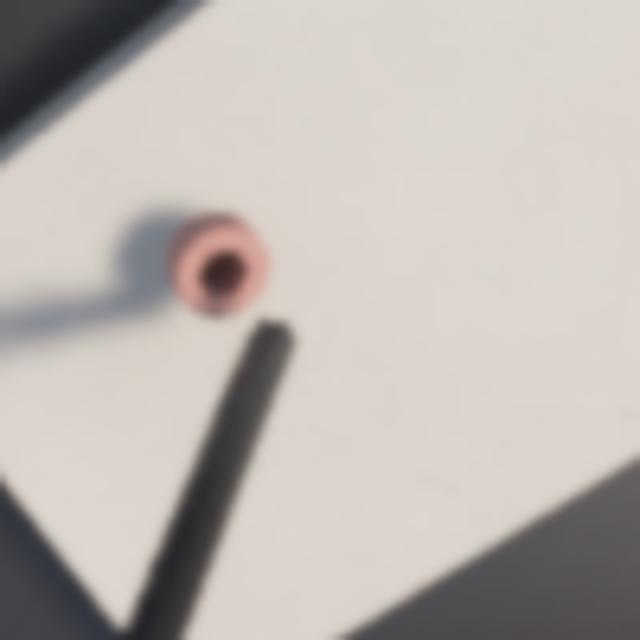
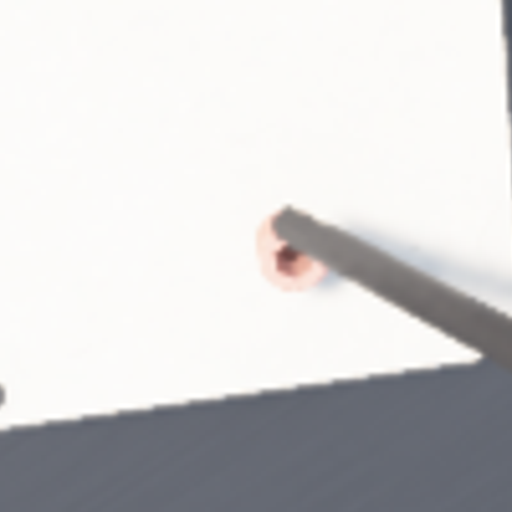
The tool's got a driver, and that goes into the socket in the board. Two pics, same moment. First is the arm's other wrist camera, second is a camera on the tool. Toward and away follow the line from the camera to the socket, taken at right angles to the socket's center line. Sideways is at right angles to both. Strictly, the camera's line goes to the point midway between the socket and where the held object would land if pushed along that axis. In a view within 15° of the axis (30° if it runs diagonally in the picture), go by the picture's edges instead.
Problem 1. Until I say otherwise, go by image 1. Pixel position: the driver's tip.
(272, 337)
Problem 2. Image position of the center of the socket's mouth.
(222, 274)
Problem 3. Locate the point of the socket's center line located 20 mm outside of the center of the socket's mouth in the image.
(254, 326)
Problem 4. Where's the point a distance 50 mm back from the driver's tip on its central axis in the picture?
(158, 622)
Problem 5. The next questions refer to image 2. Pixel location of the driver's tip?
(287, 223)
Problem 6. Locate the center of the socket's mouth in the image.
(294, 259)
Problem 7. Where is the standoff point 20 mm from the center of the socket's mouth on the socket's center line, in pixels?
(306, 315)
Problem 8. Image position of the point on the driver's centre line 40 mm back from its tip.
(452, 312)
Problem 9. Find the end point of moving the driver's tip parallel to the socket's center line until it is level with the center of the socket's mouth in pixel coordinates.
(284, 210)
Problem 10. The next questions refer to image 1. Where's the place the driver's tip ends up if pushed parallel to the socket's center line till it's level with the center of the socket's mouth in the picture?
(263, 323)
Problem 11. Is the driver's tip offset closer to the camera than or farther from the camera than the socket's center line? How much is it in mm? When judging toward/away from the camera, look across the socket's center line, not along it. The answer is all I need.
Farther, 7 mm
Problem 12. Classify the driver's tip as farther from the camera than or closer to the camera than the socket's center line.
Farther
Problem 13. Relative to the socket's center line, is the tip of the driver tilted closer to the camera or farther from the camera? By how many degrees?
Closer, 1°
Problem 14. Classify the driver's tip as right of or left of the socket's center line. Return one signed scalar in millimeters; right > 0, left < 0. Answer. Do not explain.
+1
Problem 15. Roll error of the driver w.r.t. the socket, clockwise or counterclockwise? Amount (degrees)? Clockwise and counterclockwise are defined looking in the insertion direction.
Hard to tell from this view: somewhere between 22° clockwise and 9° counterclockwise. A closer look or another angle would help.
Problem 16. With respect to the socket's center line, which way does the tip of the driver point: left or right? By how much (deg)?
Right, 24°
